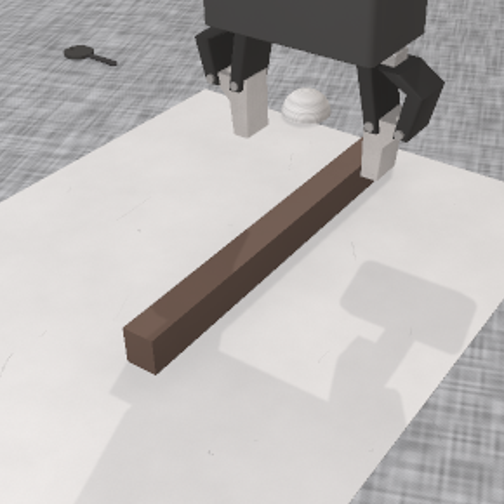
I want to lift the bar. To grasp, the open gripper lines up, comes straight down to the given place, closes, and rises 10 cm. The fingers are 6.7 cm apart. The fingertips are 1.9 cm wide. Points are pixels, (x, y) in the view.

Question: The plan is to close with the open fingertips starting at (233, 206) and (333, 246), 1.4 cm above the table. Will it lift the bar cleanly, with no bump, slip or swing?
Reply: Yes
